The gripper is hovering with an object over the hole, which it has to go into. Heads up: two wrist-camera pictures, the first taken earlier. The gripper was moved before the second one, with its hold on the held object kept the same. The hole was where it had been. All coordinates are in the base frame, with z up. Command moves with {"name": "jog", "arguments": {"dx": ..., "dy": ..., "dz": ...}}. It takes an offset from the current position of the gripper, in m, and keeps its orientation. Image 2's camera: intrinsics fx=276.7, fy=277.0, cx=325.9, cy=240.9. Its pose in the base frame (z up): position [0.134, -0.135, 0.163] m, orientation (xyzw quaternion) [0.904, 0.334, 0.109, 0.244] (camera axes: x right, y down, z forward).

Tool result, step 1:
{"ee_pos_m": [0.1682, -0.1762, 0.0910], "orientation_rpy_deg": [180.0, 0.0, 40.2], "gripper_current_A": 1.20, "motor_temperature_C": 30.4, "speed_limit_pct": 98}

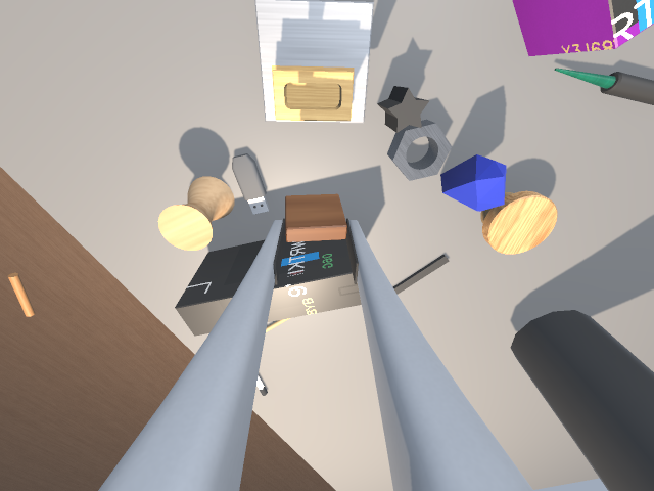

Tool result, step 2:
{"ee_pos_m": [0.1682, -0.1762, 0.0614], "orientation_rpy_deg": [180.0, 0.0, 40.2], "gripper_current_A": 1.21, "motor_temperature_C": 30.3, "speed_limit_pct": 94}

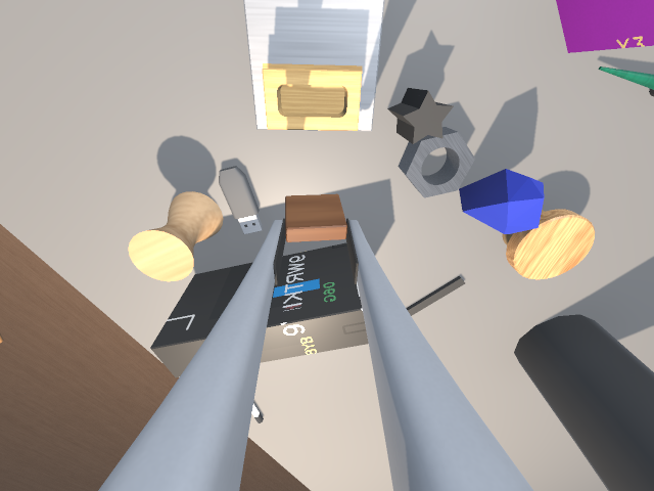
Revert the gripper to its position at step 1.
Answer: {"name": "jog", "arguments": {"dx": 0.0000, "dy": 0.0000, "dz": 0.0296}}

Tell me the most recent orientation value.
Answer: [180.0, 0.0, 40.2]
